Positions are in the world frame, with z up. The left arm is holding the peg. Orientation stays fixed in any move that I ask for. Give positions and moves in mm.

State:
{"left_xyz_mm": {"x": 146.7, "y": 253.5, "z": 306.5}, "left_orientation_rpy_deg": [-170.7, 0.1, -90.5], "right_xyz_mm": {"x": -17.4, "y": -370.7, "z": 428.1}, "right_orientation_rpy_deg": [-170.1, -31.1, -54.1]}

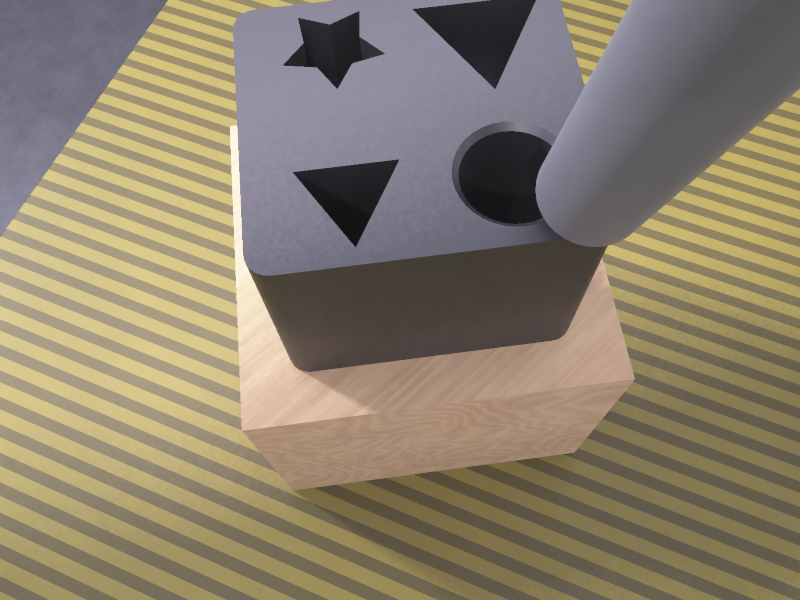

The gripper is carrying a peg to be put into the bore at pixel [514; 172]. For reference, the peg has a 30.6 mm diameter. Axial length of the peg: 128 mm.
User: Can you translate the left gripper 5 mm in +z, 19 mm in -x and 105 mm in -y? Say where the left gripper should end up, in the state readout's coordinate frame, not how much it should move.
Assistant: {"x": 127.7, "y": 148.5, "z": 311.5}
